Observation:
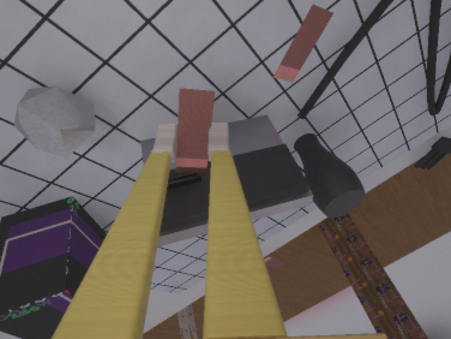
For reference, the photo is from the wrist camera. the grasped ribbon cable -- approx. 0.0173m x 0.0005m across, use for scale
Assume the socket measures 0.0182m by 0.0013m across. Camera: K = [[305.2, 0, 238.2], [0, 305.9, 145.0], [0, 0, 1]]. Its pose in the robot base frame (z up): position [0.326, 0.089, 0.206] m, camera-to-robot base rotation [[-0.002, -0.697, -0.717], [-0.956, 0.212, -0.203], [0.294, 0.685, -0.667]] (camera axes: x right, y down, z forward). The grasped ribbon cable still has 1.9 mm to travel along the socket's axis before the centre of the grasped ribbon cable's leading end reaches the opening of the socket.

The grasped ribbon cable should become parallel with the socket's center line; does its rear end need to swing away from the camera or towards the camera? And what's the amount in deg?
11° towards
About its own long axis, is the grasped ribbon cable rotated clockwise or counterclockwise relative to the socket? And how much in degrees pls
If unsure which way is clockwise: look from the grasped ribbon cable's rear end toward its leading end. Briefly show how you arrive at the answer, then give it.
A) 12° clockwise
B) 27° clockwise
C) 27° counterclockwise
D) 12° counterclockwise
Across its leading end, its midline runs from [176, 171] to [205, 173]
Matched to the socket, that would run from [176, 173] to [205, 171]
So it's rolled about 12° clockwise
So: A
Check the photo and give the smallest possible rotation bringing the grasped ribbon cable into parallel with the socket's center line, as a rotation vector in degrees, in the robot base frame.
[0, -10, 12]
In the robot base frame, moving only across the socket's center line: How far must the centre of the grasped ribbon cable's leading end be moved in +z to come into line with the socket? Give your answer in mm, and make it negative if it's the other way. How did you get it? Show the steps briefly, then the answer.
Move right ≈ -6.2 mm, along [0.00, -1.00, 0.03]
Move away from the camera ≈ -0.1 mm, along [0.00, -0.03, -1.00]
z: -6.2 × 0.03 + -0.1 × -1.0 = -0.1 mm
So: -0.1
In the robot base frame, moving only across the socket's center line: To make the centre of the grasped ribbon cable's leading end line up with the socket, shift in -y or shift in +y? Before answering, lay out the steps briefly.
Move right ≈ -6.2 mm, along [0.00, -1.00, 0.03]
Move away from the camera ≈ -0.1 mm, along [0.00, -0.03, -1.00]
y: -6.2 × -1.0 + -0.1 × -0.03 = 6.2 mm
So: +y
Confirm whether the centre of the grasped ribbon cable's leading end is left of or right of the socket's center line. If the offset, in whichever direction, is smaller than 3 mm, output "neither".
Right
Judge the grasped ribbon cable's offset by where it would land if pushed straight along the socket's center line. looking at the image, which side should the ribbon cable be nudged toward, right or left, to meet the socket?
left
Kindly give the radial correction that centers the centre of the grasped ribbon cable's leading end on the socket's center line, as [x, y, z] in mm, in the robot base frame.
[0.0, 6.2, -0.1]
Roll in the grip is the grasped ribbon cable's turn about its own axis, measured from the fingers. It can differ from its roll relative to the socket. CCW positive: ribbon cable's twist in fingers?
+5°
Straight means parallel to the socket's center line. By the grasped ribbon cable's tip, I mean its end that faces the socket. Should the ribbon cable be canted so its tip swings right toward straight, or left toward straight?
Right
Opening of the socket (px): [180, 177]
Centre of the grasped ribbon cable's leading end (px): [191, 172]
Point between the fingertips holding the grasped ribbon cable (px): [194, 129]
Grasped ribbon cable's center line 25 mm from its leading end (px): [193, 135]
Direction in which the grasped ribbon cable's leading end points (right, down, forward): [-0.14, 0.83, 0.53]
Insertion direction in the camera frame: [0.00, 0.70, 0.72]
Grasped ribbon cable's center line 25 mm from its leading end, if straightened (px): [185, 141]
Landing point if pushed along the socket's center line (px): [191, 174]
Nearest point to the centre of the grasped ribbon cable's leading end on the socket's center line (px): [180, 174]
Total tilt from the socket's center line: 16°
